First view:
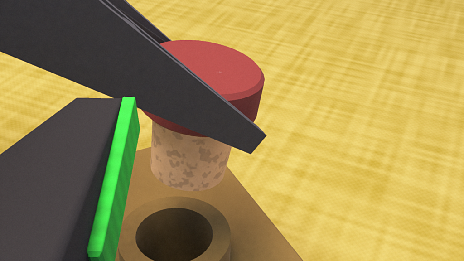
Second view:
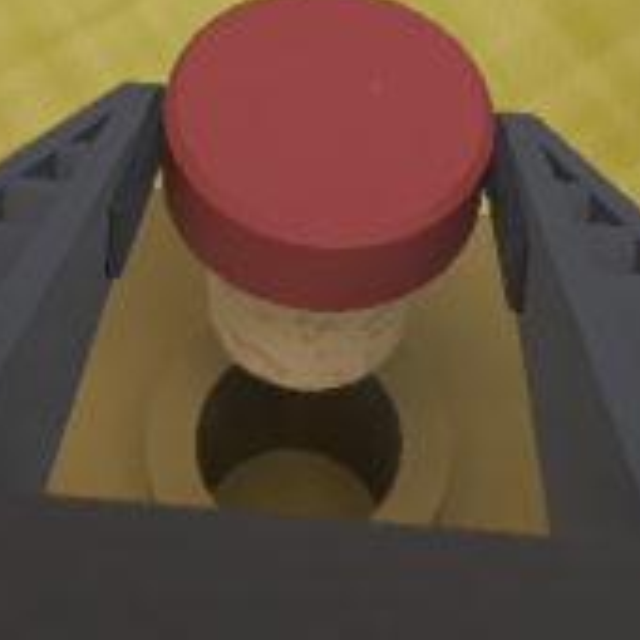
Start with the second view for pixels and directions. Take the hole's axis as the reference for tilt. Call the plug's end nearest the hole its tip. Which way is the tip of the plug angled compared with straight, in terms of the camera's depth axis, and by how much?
Toward the camera, 8.5°
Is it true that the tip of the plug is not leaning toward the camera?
No
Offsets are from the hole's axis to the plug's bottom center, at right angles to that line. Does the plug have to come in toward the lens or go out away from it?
in
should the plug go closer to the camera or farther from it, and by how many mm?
closer to the camera, 4.5 mm
